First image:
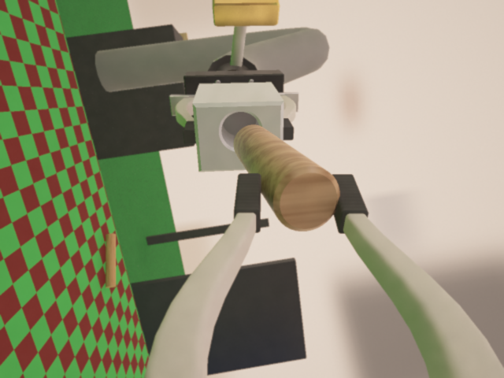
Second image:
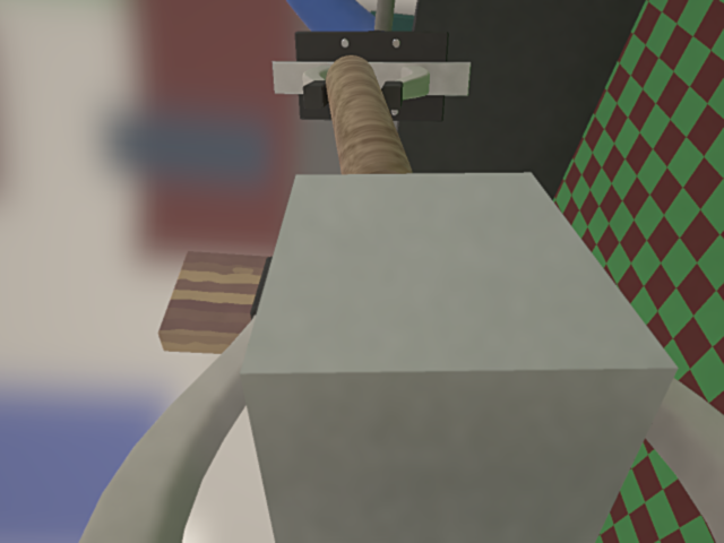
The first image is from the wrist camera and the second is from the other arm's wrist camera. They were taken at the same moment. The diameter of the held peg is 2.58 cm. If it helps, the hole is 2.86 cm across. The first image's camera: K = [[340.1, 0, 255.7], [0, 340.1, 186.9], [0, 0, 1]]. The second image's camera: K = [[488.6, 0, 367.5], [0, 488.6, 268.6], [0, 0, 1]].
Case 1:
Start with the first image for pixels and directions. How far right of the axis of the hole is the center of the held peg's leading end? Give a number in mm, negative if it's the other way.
6

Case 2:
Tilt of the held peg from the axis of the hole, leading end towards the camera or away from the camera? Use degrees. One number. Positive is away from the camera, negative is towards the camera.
7

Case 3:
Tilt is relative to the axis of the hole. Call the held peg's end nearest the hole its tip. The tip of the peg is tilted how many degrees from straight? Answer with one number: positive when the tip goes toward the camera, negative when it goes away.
-7°

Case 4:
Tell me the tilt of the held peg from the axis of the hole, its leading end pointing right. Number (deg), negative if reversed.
-8

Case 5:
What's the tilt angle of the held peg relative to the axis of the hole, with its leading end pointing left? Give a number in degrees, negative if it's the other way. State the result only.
8
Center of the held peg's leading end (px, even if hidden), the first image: x=252, y=143
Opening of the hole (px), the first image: x=240, y=131
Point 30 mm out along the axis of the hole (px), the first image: x=242, y=145
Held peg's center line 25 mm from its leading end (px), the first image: x=260, y=151
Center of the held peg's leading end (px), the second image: x=382, y=197
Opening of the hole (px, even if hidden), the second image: x=406, y=235
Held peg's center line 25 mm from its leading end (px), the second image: x=372, y=161
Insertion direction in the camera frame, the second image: [0.01, 0.55, -0.83]
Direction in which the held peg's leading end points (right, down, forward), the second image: [0.13, 0.66, -0.74]
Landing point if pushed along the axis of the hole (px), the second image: x=385, y=235
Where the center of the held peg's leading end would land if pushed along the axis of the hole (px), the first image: x=249, y=131
